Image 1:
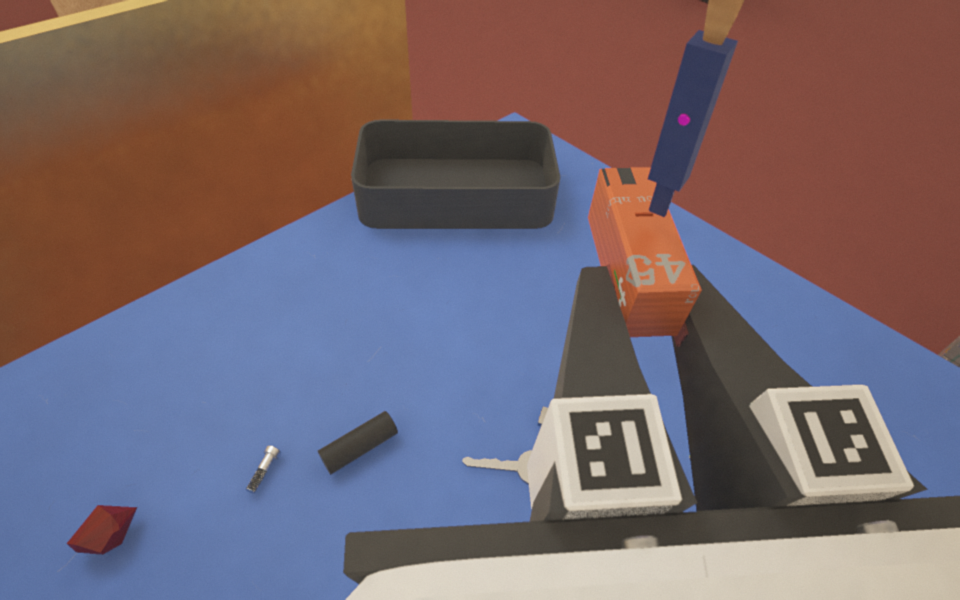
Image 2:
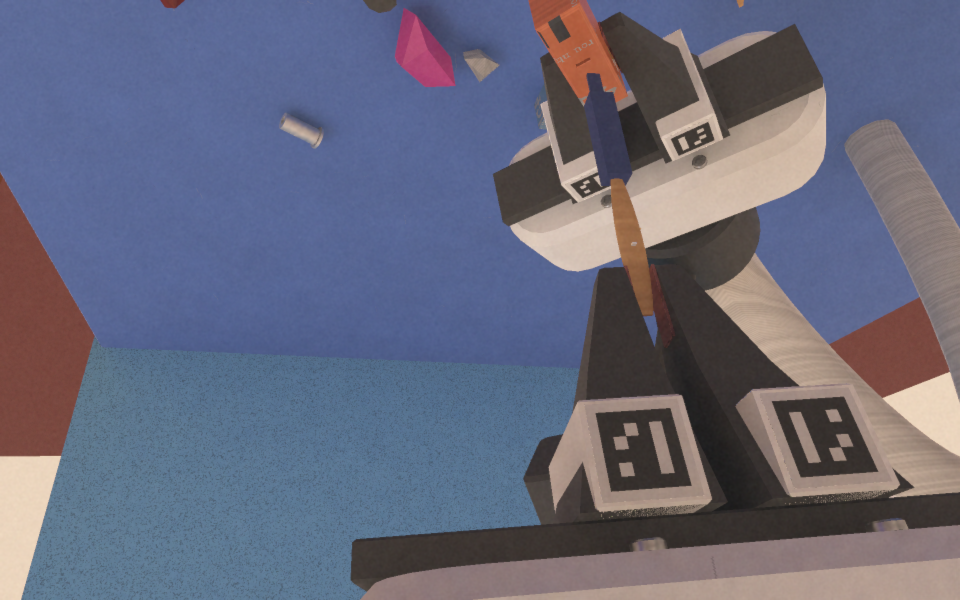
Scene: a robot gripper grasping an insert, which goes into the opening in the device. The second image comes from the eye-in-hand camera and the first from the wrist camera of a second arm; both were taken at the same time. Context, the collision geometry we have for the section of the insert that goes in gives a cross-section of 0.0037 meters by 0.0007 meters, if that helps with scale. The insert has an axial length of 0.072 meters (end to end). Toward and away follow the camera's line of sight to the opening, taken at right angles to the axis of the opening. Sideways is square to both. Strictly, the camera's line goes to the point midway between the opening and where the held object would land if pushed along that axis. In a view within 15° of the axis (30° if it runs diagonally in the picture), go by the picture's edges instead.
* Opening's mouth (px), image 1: [644, 214]
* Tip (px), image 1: [657, 213]
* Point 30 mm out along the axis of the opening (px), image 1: [691, 81]
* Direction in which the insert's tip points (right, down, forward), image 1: [0.01, 0.61, 0.79]
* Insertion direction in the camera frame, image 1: [-0.03, 0.62, 0.79]
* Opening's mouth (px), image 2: [583, 62]
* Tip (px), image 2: [592, 74]
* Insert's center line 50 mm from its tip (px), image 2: [627, 230]
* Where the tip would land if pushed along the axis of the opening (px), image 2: [590, 67]
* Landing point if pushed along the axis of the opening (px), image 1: [653, 223]
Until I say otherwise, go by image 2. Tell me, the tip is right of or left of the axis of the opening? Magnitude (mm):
Right, 1.6 mm
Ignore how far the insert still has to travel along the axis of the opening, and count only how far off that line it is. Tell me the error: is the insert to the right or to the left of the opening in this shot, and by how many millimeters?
To the right, 1.6 millimeters
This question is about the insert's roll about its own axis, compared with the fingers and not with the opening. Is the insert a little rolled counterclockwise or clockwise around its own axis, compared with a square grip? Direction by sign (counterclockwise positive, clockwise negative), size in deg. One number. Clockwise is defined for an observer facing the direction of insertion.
-4.9
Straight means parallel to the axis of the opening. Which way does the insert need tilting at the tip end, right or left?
Left
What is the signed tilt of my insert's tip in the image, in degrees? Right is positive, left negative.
2.4°
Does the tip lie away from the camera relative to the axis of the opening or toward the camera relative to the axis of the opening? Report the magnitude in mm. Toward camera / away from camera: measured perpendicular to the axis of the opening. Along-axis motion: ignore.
Away, 2.4 mm
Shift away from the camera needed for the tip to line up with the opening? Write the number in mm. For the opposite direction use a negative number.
-2.4
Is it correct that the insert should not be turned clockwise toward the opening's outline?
Yes
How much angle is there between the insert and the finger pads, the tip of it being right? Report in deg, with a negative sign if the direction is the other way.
0.0
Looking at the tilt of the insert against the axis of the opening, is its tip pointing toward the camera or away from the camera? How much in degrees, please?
Toward, 0.6°
